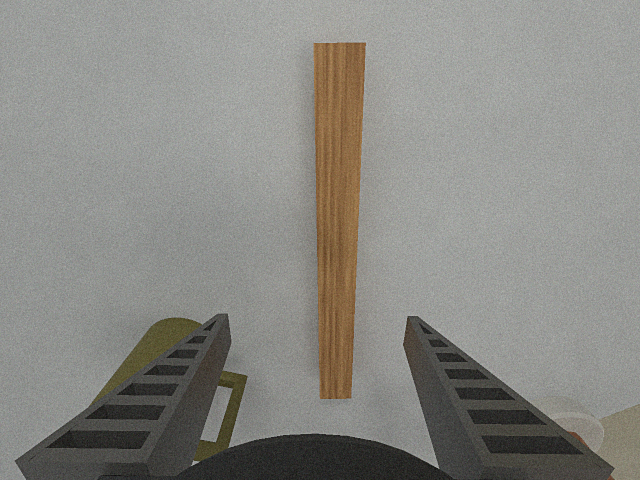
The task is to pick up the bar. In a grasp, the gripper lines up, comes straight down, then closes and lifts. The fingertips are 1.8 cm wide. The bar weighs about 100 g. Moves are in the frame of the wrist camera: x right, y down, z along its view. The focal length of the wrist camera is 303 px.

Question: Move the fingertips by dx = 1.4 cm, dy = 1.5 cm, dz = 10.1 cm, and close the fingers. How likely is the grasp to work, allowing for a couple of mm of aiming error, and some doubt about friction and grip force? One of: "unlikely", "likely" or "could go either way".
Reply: likely

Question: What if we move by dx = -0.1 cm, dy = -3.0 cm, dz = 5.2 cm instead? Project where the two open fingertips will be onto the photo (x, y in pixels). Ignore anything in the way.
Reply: (252, 259) and (381, 261)

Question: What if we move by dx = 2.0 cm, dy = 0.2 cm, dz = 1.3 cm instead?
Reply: (275, 324) and (436, 326)

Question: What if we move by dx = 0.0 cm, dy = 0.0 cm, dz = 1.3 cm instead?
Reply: (237, 321) and (398, 323)

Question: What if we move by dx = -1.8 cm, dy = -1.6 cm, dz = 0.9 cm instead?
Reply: (199, 291) and (364, 294)

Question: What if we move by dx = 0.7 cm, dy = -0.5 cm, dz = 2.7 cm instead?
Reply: (256, 306) and (404, 308)

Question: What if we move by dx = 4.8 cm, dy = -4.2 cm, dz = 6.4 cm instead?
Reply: (326, 240) and (448, 242)

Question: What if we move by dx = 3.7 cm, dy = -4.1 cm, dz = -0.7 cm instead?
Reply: (306, 244) and (490, 247)
